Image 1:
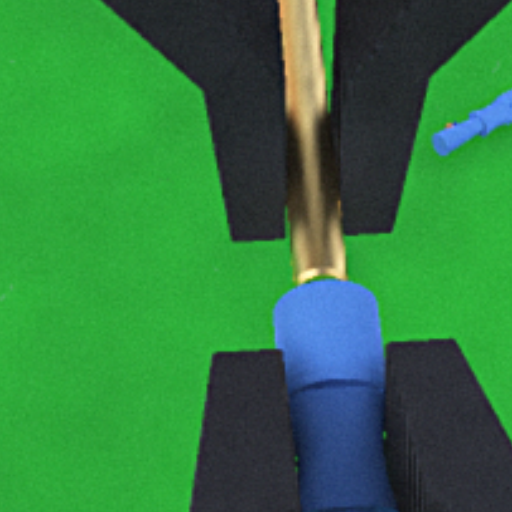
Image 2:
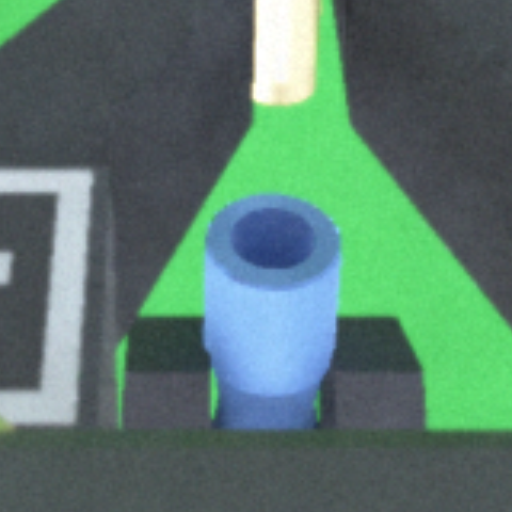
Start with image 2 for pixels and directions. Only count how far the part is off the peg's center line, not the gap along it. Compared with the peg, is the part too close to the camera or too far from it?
Too close
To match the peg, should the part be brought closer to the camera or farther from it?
Farther
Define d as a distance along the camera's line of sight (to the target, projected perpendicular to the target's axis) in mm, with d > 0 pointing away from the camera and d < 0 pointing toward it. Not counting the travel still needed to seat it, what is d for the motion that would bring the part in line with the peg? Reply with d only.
9
